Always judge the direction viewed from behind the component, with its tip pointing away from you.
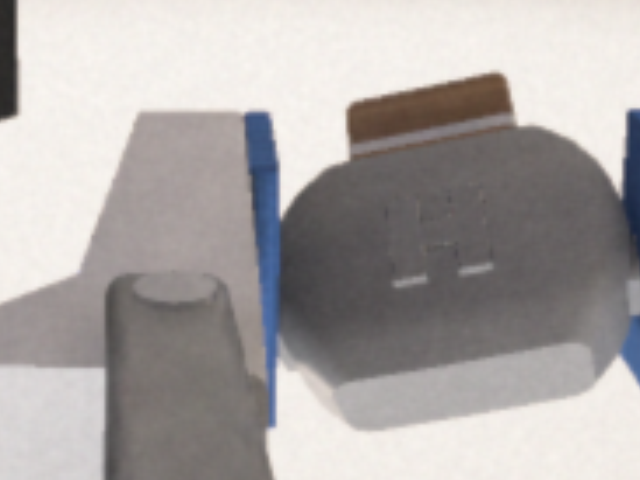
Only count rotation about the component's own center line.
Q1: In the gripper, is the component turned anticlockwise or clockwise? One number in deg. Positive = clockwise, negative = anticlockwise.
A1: -18
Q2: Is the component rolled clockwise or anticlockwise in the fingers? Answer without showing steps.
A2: Anticlockwise
